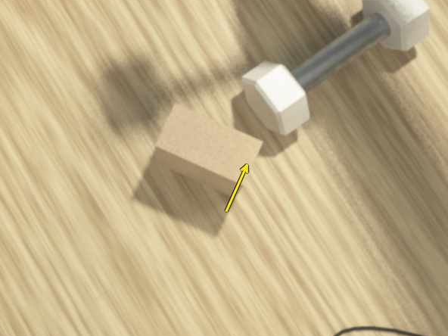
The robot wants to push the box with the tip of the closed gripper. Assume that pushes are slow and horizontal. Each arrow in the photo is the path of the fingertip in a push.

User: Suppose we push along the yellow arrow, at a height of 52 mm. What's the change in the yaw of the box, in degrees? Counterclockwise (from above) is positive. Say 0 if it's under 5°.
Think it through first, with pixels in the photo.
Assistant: The push goes from (226, 210) to (246, 165).
In the photo, it goes mostly up.
The center of mass is at (206, 152). Projected to the push's height, it's at (208, 147).
The push's line passes right of the center of mass.
Pushing up, right of the center of mass, turns it counterclockwise.
Answer: 32
